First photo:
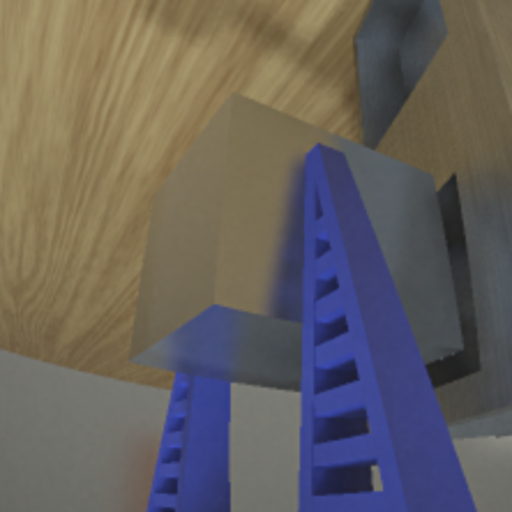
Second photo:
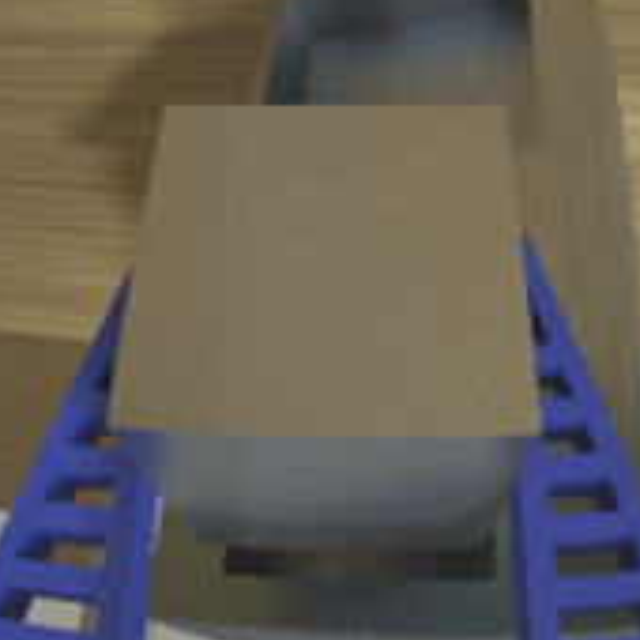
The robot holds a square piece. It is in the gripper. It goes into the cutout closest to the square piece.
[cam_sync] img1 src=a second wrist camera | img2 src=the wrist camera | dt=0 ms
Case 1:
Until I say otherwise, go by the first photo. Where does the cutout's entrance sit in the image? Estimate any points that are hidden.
(420,299)
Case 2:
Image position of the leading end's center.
(384,291)
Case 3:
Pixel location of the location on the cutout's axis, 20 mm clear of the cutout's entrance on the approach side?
(341,293)
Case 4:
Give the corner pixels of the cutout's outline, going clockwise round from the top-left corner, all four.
(455,171), (481,370), (386,405), (380,251)
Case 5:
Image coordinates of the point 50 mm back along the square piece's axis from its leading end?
(183,237)
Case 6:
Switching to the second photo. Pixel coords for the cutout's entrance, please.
(361,449)
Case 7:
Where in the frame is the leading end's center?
(342,422)
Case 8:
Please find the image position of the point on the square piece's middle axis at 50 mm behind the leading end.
(327,260)
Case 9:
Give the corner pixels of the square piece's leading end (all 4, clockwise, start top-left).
(223,305), (468,306), (482,547), (200,543)
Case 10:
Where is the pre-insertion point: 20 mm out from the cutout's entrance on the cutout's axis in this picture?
(317,405)
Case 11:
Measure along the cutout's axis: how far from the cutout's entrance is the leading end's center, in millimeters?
10 mm
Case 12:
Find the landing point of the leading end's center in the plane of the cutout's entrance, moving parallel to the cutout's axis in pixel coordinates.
(362,442)
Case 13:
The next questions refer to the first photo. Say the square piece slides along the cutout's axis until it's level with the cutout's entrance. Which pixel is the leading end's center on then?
(420,294)
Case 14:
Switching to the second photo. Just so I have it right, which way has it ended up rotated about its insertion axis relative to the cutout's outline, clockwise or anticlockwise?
Anticlockwise
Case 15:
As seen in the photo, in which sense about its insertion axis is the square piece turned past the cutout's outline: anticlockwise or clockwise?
anticlockwise
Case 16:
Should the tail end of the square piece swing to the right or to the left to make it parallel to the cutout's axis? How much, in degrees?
Left, 18.0 degrees
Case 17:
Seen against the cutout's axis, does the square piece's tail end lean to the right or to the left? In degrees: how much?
Right, 18.0 degrees
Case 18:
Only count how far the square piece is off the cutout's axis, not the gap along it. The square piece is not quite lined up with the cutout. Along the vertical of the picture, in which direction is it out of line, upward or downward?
Upward
